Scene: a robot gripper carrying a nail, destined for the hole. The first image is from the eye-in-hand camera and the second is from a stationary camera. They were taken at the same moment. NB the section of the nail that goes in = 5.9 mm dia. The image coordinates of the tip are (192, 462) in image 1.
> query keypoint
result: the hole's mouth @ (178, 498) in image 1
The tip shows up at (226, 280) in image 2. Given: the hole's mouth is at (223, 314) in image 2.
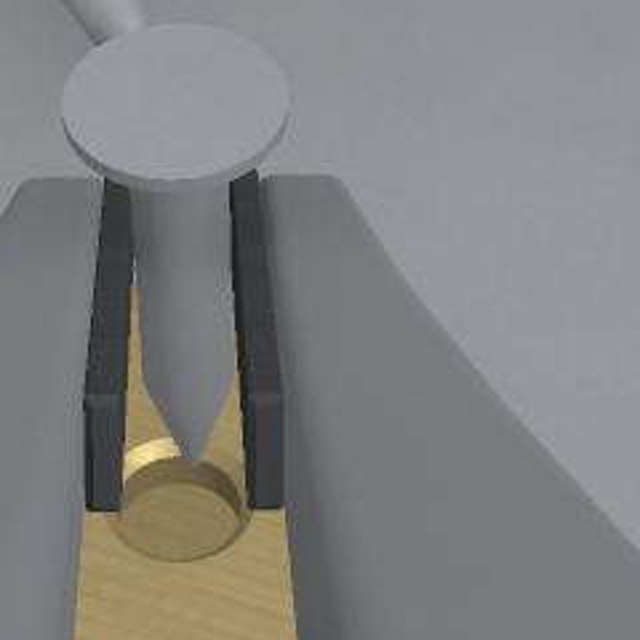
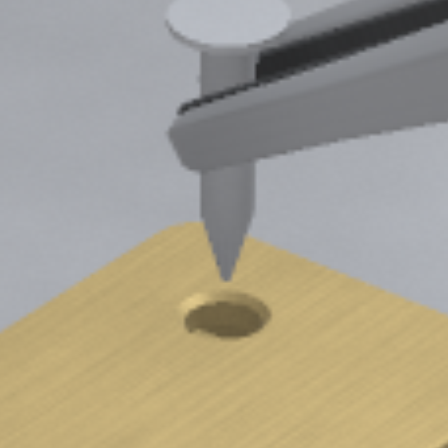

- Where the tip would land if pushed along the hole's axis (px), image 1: (193, 498)
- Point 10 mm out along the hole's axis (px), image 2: (223, 234)
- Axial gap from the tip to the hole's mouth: 4 mm
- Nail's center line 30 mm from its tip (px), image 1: (176, 131)
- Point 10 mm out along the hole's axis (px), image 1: (177, 399)
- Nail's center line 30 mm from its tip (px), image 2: (228, 36)

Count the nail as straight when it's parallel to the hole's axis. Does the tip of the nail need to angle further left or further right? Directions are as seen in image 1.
Further left

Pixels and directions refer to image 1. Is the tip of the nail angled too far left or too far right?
Too far right
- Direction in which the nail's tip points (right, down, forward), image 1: [0.03, 0.78, 0.62]
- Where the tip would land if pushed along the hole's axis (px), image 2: (226, 310)
